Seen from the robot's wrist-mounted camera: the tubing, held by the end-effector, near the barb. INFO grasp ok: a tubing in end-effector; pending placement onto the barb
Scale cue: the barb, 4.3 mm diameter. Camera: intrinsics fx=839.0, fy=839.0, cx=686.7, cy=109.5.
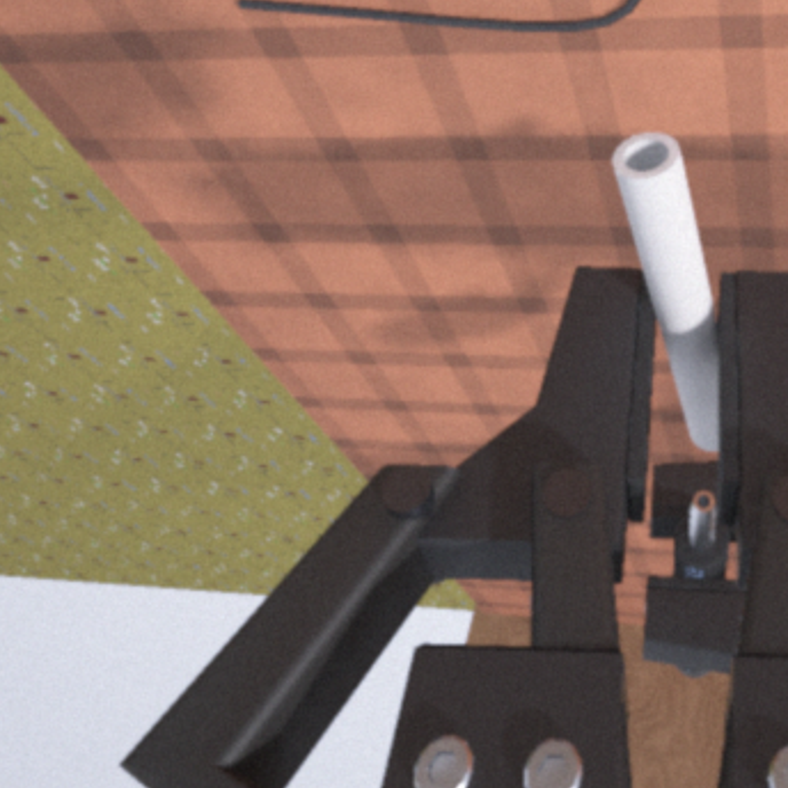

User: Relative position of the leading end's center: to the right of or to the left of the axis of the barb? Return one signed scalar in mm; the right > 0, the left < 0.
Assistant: 0.8
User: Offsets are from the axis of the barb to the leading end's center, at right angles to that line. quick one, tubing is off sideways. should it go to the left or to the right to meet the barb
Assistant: to the left
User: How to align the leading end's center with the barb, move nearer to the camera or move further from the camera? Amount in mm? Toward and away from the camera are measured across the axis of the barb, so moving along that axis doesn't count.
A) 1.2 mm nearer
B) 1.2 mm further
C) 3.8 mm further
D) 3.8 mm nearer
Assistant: B
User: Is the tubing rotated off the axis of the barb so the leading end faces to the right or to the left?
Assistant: right
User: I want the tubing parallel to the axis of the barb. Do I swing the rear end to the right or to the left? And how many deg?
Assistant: right, 10°
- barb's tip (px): (703, 501)
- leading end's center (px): (714, 429)
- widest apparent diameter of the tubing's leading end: 49 px
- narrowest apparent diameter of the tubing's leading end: 45 px
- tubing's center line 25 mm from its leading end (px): (687, 322)
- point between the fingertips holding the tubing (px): (687, 292)
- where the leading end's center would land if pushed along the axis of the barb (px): (708, 509)
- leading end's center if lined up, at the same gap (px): (708, 421)
